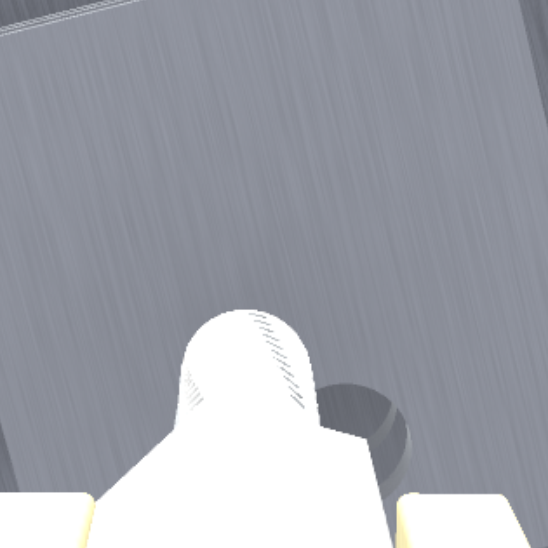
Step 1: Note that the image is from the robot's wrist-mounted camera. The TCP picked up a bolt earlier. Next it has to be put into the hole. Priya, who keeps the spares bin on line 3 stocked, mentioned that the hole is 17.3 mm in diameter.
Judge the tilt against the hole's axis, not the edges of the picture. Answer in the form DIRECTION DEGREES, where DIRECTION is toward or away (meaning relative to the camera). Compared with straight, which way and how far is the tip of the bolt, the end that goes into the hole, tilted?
toward 2

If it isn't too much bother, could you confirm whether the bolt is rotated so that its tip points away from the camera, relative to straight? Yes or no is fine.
No

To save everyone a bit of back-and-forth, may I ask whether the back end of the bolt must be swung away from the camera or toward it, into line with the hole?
Toward

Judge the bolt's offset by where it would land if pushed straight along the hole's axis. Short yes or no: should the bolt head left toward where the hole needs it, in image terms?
No

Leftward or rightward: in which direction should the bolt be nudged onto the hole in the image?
Rightward

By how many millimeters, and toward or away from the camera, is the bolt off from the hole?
15.2 mm toward the camera.

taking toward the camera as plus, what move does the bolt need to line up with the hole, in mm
-15.2 mm

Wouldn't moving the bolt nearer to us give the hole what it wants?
No
